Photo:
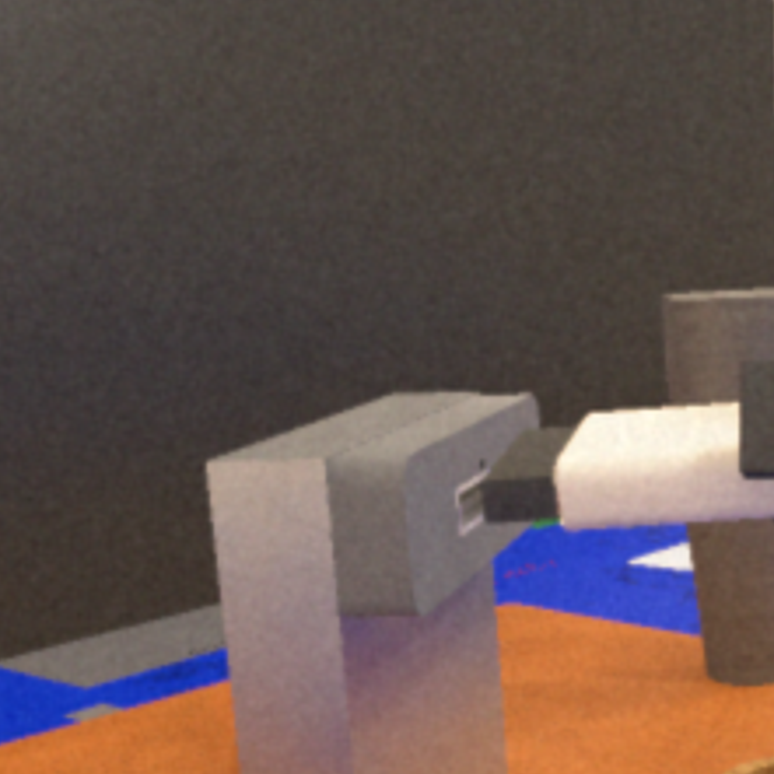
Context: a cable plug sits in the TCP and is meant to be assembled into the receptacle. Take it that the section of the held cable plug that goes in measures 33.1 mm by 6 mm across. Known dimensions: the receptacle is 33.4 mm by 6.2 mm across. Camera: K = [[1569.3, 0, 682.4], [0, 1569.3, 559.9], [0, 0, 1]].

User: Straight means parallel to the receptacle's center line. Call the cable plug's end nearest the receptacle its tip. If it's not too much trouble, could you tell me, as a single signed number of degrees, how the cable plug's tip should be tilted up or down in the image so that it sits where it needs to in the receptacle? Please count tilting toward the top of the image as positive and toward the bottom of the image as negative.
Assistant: +3°
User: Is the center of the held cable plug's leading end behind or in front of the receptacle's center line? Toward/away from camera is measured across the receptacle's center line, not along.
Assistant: In front
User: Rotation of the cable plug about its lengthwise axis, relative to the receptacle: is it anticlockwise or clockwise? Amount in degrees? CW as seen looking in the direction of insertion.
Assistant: 4° anticlockwise
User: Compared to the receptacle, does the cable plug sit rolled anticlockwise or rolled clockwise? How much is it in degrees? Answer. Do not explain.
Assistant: 4° anticlockwise
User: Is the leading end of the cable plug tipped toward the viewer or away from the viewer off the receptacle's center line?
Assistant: Toward
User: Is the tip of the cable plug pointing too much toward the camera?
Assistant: Yes
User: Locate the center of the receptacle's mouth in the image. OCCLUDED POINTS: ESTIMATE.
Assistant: (484, 495)
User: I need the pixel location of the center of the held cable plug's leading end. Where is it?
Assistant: (504, 473)
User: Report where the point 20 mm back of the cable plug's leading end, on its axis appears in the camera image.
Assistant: (641, 464)
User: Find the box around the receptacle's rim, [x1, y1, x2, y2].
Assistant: [458, 464, 506, 528]
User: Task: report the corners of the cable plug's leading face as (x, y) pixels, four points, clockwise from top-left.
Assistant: (521, 429), (526, 467), (484, 524), (478, 480)
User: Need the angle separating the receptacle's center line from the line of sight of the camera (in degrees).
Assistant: 75
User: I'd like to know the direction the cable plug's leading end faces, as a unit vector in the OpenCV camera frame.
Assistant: [-0.99, 0.06, 0.10]
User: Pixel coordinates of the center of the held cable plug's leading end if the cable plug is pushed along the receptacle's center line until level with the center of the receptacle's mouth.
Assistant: (364, 477)
